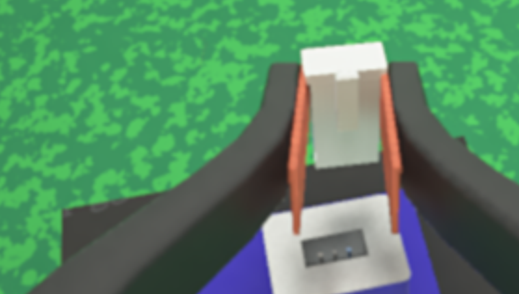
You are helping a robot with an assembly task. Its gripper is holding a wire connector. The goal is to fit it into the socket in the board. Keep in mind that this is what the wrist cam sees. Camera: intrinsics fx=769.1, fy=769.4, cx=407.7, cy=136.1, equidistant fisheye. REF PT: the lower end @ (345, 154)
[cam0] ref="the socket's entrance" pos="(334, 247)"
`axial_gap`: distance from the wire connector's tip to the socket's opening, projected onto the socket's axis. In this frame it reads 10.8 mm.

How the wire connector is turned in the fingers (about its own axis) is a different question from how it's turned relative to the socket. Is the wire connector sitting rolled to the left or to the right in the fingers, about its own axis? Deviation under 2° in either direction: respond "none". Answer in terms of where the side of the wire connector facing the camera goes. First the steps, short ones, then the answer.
Across its lower end, its midline runs from (314, 157) to (376, 151)
Square in the fingers, that would run from (314, 155) to (376, 154)
So it's rolled about 7° to the right
Answer: right
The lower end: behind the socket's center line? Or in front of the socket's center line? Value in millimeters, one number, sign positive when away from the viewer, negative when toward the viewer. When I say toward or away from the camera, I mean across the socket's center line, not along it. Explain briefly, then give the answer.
Lower end at (345, 154), socket at (334, 247)
Gap along the axis ≈ 10.8 mm
Pushed straight in, it lands at (347, 189)
Its miss has a component of 56.6 px away from the viewer
Scale that way ≈ 4.86 px/mm
Offset = 56.6 / 4.86 = 11.6 mm
Answer: +11.6
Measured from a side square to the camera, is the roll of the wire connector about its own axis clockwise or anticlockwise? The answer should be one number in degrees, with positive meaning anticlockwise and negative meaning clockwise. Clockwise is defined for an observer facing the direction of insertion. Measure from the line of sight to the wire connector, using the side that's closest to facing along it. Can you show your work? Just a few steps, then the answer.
Across its lower end, its midline runs from (314, 157) to (376, 151)
Square to the camera, that would run from (314, 155) to (376, 154)
So it's rolled about 7° anticlockwise
Answer: +7
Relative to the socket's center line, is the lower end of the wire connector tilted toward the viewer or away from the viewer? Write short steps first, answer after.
If it were straight, the wire connector would be seen about 36° from end-on
It's seen about 40° from end-on
Its top leans 40 - 36 = 4° away from the viewer, so its lower end points toward the viewer
Answer: toward
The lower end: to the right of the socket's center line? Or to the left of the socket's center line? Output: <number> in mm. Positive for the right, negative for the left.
+3.3
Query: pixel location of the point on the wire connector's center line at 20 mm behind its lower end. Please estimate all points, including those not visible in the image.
(343, 67)
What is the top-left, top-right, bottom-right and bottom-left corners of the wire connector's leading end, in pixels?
(312, 146), (373, 140), (378, 162), (315, 169)
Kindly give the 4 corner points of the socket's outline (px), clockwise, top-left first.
(299, 240), (362, 228), (369, 255), (305, 267)
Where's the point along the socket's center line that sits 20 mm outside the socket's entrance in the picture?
(326, 182)
